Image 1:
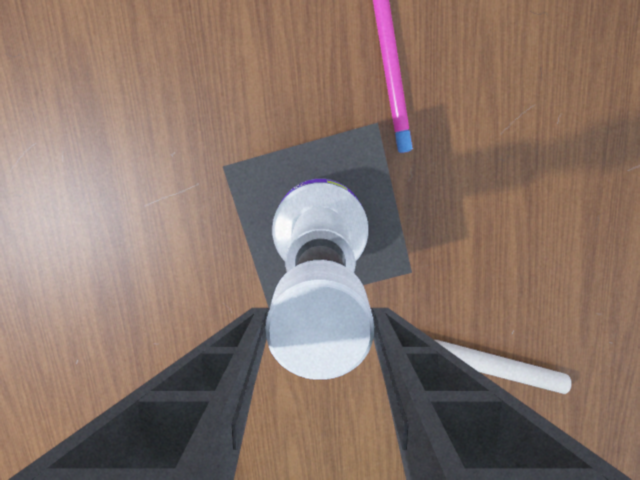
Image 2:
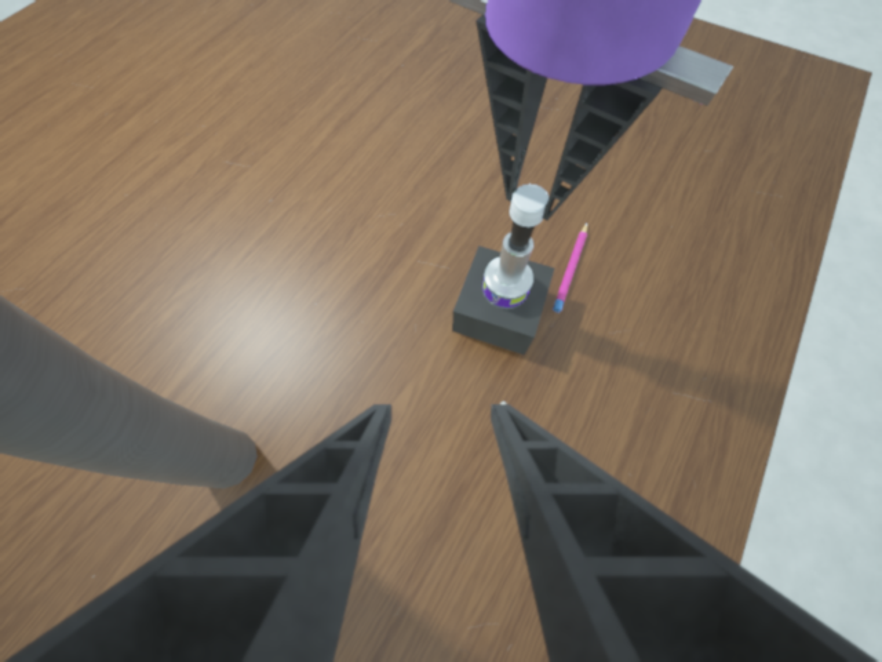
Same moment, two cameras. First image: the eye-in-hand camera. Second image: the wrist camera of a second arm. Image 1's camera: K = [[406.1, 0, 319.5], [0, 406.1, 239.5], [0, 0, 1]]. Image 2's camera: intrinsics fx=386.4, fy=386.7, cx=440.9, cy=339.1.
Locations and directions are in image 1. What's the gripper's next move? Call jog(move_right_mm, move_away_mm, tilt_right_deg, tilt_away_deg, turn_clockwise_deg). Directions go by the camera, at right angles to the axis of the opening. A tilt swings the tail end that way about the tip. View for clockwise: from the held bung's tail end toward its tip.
jog(0.0, -0.1, 0, 0, 0)
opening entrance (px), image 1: (320, 263)
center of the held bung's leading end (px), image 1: (320, 268)
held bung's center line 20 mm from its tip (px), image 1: (320, 291)
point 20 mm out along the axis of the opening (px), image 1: (320, 284)
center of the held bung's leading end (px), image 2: (519, 238)
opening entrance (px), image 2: (518, 243)
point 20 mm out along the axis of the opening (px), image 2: (523, 226)
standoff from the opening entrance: 5.3 mm
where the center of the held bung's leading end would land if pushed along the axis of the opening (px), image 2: (518, 243)
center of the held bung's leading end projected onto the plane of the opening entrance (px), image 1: (320, 263)
